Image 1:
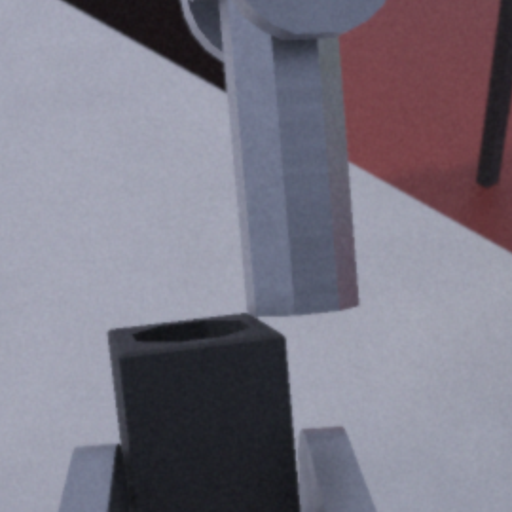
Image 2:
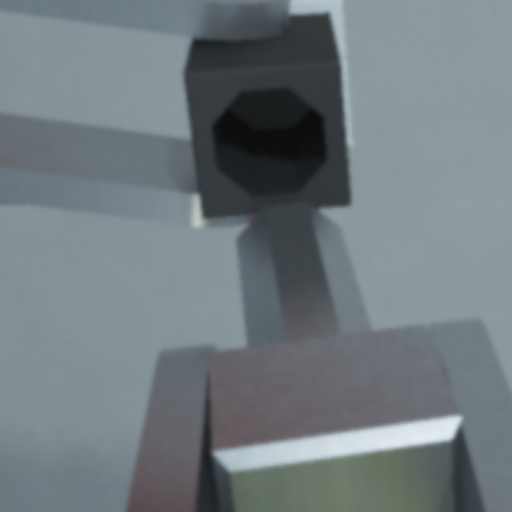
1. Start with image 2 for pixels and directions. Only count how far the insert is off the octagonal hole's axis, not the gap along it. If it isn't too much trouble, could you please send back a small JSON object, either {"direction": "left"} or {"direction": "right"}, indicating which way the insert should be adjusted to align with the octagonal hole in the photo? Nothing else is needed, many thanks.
{"direction": "left"}

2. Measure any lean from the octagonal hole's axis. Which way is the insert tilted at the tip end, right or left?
Left

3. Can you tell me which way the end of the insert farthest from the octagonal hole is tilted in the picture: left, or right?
Right

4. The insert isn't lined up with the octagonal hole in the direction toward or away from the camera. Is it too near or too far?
Too far

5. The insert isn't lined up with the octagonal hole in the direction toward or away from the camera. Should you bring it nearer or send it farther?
Nearer

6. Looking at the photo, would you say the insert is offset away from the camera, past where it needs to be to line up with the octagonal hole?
Yes
